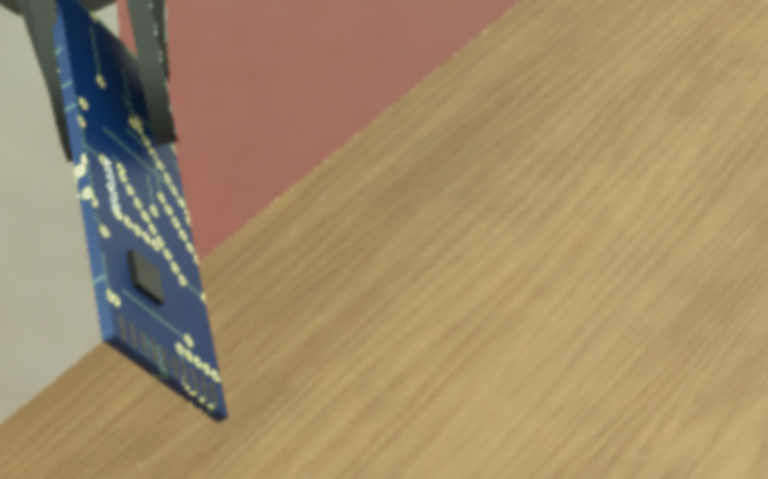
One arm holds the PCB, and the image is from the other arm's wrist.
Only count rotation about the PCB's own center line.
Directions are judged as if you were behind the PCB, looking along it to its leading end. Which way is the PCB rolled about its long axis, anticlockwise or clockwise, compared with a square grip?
Clockwise
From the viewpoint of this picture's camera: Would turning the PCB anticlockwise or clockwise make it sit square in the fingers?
Clockwise
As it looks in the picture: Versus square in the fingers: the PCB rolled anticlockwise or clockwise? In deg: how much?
27° anticlockwise
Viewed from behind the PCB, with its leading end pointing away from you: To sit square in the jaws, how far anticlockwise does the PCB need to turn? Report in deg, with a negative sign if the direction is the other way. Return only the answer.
27
